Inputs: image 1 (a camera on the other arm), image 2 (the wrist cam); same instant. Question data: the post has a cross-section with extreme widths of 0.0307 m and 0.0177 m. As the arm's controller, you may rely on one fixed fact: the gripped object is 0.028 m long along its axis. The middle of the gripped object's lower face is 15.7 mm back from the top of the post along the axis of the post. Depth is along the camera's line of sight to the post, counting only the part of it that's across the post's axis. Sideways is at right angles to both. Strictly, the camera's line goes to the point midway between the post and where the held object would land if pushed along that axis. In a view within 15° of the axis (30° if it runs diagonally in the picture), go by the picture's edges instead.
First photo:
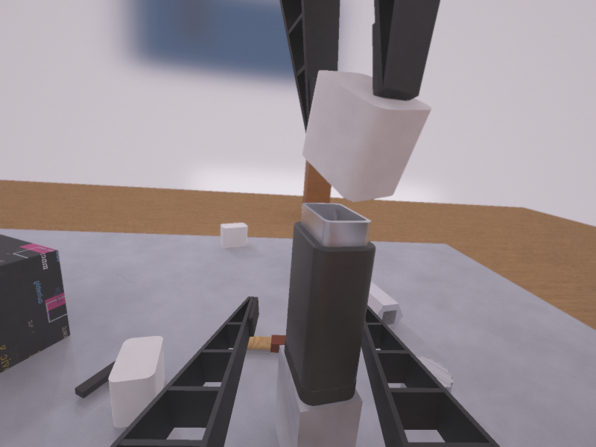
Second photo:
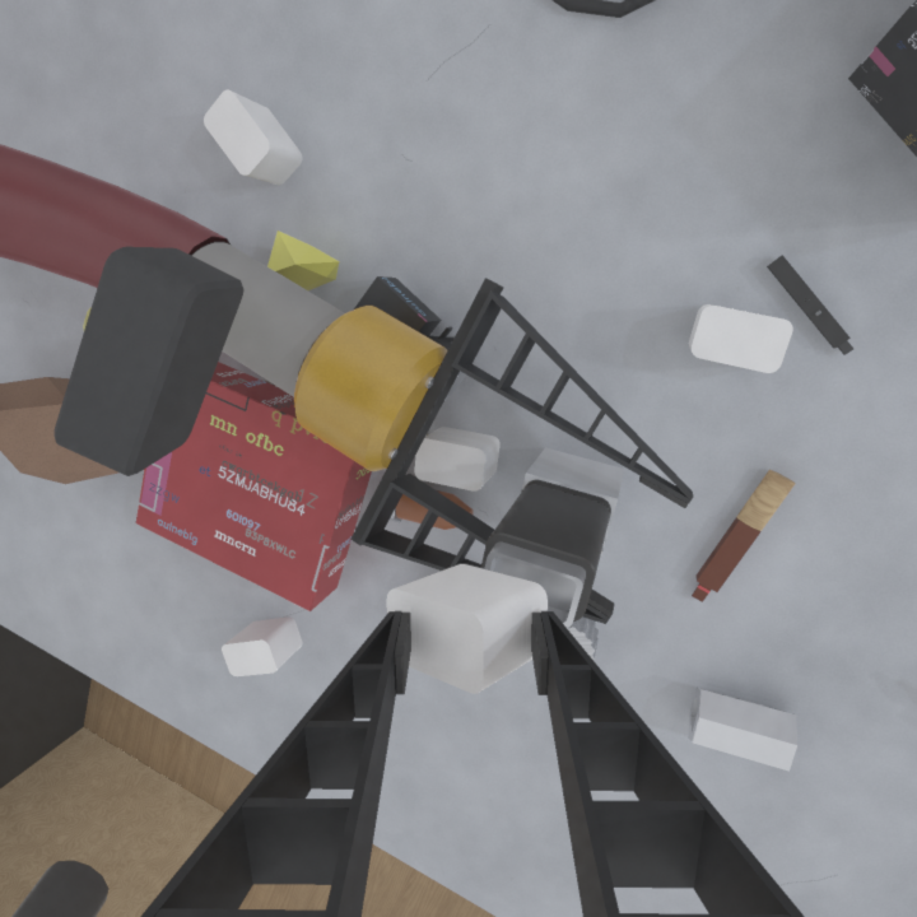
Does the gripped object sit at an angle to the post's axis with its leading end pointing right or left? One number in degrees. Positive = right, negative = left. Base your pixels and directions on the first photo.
-9
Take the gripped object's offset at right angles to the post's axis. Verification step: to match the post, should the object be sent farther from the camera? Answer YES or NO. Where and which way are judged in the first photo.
YES
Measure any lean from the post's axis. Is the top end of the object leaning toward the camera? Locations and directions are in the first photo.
Yes
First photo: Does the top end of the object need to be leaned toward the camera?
No
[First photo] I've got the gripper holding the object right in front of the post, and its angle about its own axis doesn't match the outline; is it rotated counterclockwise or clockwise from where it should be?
It's rotated 15° counterclockwise from where it should be.
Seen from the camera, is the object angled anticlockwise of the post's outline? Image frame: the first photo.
Yes
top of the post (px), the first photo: (333, 211)
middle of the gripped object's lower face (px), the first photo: (345, 172)
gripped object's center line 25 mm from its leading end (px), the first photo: (367, 99)
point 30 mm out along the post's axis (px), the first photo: (342, 130)
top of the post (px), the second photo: (529, 589)
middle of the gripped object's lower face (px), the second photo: (498, 606)
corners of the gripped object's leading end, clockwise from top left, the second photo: (454, 561), (548, 585), (547, 657), (455, 625)
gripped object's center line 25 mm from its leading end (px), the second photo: (440, 634)
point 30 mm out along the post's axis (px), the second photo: (507, 638)
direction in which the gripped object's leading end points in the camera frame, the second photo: [0.65, -0.11, 0.75]
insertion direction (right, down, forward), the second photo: [0.30, -0.24, 0.92]
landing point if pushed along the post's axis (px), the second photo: (510, 584)
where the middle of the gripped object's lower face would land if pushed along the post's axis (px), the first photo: (340, 215)
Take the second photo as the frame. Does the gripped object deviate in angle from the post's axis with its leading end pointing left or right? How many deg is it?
right, 23°
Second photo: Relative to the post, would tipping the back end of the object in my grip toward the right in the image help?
Yes
